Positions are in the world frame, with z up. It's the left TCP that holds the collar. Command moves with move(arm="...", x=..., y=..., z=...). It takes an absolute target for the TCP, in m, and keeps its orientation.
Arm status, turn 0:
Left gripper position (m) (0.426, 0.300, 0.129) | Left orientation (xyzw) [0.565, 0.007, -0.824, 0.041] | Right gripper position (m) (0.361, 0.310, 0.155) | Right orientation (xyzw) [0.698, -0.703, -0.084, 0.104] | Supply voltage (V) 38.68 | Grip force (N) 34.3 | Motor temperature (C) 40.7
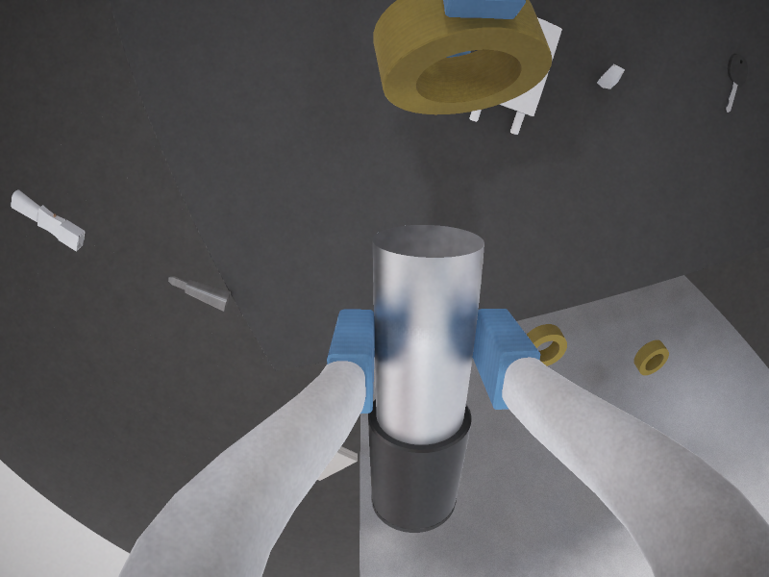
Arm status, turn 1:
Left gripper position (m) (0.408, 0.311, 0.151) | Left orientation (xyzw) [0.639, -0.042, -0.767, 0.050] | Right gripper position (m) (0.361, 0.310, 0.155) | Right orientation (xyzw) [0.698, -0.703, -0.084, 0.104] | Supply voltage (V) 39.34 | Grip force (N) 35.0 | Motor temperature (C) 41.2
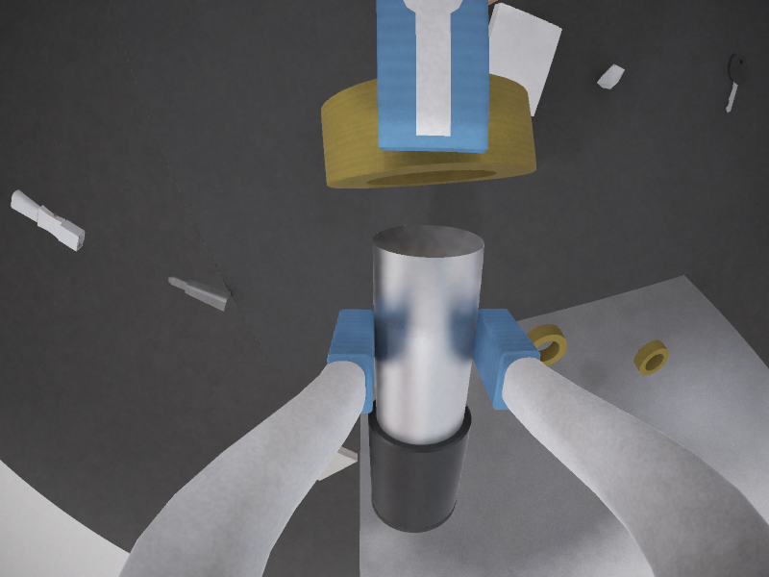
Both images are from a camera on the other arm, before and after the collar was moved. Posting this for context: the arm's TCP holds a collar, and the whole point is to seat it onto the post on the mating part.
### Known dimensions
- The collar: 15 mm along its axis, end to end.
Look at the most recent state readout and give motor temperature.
41.2 C
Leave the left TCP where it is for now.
move(arm="left", x=0.408, y=0.311, z=0.151)
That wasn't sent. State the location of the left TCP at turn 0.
(0.426, 0.300, 0.129)
